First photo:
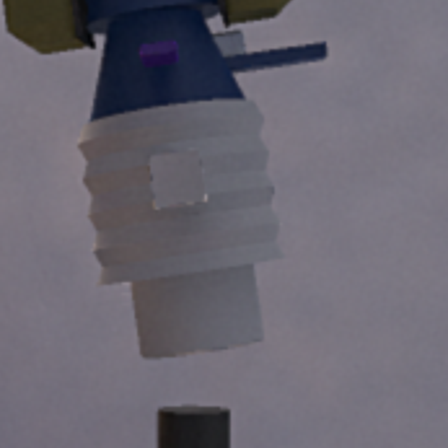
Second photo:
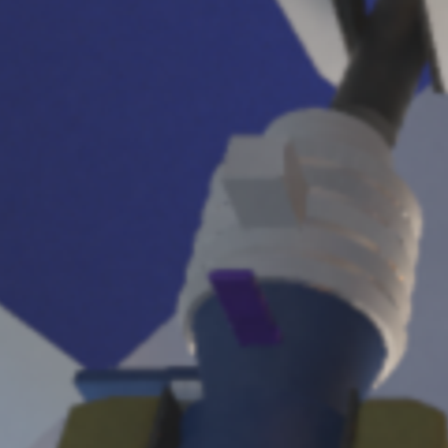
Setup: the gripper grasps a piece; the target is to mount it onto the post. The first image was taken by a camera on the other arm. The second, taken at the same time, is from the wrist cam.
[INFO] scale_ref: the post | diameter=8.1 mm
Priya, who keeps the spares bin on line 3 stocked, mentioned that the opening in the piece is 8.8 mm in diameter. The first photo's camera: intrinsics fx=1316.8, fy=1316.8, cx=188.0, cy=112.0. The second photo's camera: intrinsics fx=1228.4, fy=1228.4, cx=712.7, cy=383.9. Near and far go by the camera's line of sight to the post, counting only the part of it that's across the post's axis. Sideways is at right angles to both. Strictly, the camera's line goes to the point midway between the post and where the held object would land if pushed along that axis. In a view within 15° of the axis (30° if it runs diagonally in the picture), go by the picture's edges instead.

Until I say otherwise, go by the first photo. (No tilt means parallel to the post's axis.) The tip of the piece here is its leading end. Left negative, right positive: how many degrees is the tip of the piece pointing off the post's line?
9°
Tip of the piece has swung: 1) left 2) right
2
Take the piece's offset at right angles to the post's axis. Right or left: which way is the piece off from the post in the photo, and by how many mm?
Right, 0.9 mm
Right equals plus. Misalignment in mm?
0.9 mm
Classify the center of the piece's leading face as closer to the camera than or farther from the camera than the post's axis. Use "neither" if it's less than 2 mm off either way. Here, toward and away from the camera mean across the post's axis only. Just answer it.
closer
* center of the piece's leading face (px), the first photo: (203, 348)
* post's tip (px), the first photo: (194, 409)
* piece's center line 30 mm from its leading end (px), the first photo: (163, 79)
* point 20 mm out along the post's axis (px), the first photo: (196, 227)
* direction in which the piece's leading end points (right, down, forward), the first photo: [0.15, 0.98, -0.11]
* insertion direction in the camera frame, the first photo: [-0.01, 0.99, -0.12]
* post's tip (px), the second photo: (360, 131)
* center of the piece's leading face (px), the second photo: (329, 156)
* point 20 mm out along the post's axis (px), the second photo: (306, 264)
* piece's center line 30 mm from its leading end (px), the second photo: (284, 378)
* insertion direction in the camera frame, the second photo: [0.11, -0.81, 0.58]
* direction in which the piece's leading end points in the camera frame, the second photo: [-0.05, -0.80, 0.60]
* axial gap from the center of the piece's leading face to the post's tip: 6.8 mm
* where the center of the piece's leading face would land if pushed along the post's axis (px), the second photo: (346, 113)
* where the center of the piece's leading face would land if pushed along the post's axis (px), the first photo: (202, 411)
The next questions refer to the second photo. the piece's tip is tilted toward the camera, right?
no
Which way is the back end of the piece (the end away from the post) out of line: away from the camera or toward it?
Toward it
